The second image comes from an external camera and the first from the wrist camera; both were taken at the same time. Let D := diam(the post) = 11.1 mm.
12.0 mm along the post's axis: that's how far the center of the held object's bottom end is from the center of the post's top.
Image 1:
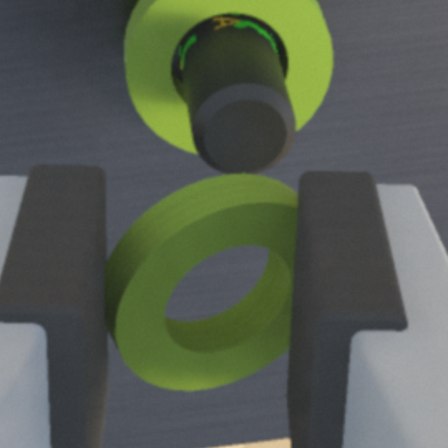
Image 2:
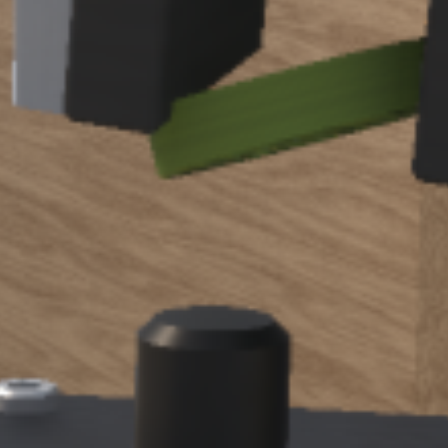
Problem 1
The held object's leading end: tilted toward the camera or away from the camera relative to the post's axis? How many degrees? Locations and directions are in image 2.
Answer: Toward, 11°
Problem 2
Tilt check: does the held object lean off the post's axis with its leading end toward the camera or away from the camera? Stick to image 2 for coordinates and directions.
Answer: Toward
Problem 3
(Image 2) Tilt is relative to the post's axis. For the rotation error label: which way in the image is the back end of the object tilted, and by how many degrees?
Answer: Left, 16°
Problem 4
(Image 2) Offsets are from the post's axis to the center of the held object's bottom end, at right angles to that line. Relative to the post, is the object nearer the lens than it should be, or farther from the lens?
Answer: Farther
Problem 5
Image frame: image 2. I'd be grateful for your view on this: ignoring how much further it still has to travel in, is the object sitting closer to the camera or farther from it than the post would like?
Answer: farther
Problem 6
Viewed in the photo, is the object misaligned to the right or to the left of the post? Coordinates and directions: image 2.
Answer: Right
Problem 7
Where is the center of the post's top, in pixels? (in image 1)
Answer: (245, 136)
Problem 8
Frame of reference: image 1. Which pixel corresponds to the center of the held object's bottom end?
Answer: (207, 269)
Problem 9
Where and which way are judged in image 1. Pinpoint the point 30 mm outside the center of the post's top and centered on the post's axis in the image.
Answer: (284, 307)
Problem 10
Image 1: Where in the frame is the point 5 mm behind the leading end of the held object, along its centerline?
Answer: (228, 300)
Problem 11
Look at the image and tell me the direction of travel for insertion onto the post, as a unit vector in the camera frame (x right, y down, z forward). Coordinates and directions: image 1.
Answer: [-0.10, -0.57, 0.81]
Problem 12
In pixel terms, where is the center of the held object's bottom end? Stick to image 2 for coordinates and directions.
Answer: (315, 139)
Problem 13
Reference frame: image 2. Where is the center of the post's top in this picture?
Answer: (214, 318)
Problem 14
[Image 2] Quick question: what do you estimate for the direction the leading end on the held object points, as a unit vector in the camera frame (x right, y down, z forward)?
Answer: [0.25, 0.97, -0.07]
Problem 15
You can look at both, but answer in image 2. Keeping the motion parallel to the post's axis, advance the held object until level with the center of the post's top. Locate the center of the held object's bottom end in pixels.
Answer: (310, 301)
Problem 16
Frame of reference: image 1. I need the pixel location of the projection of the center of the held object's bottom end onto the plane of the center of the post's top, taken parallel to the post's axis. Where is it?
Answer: (197, 205)
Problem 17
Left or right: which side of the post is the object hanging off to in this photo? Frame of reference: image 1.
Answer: left
